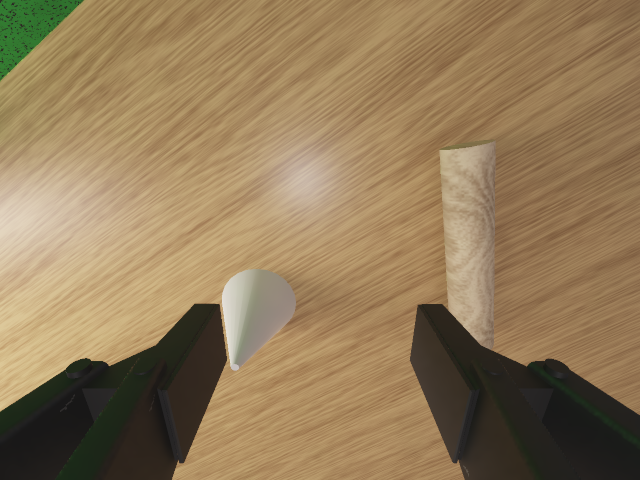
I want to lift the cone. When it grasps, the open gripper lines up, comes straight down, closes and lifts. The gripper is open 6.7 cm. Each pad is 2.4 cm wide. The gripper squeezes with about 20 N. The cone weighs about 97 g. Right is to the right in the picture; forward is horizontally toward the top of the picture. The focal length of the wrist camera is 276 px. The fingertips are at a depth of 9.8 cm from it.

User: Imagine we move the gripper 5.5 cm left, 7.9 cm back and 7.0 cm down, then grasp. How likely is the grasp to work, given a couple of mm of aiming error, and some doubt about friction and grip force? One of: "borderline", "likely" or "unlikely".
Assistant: likely

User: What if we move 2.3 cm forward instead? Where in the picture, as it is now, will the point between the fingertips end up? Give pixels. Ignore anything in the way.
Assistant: [318, 274]

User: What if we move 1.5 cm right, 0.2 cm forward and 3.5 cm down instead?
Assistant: [351, 280]
